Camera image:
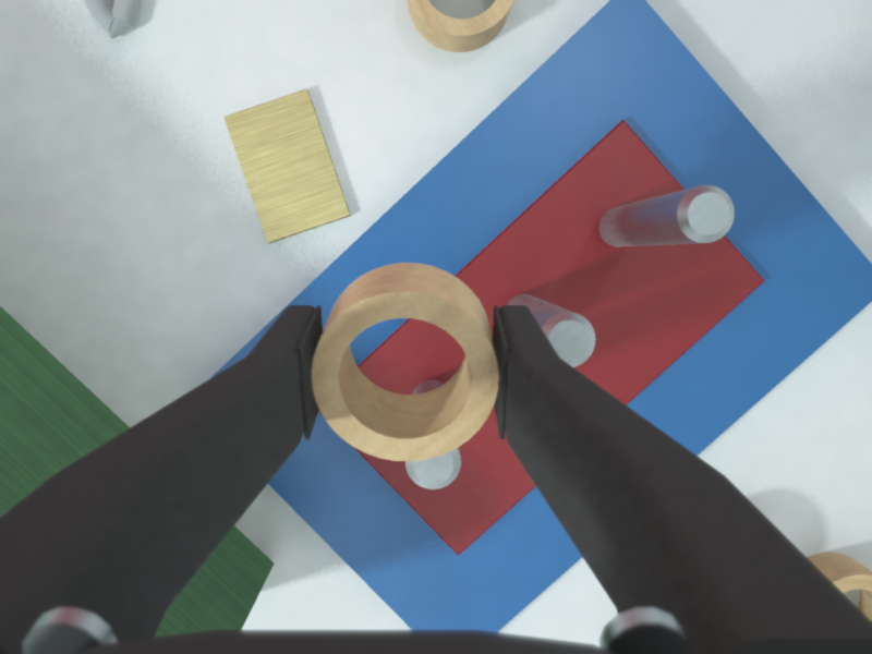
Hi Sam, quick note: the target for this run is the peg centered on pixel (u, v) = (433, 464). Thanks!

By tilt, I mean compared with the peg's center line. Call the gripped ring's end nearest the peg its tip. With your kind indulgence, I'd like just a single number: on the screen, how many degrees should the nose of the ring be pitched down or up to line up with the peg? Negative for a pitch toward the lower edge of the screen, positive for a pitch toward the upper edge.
-15°

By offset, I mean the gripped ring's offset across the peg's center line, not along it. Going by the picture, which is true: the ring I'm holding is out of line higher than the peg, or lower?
higher

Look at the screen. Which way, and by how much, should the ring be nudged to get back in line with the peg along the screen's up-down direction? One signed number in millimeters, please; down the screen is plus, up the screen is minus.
+25.2 mm

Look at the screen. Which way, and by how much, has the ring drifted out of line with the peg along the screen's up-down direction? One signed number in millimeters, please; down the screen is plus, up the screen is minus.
-25.2 mm

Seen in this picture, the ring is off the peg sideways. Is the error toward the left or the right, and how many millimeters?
Toward the left, 4.5 mm

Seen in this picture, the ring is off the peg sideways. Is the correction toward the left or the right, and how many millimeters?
Toward the right, 4.5 mm
